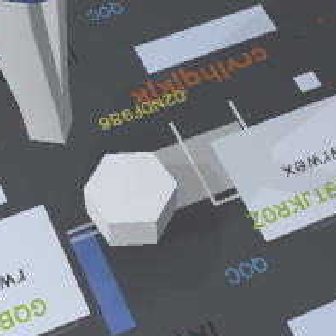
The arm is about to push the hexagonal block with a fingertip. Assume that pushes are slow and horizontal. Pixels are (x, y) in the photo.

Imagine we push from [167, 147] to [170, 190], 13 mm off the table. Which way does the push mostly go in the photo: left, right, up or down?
down

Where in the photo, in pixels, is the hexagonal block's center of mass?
[131, 198]

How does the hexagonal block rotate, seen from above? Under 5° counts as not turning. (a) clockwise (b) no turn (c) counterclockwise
a
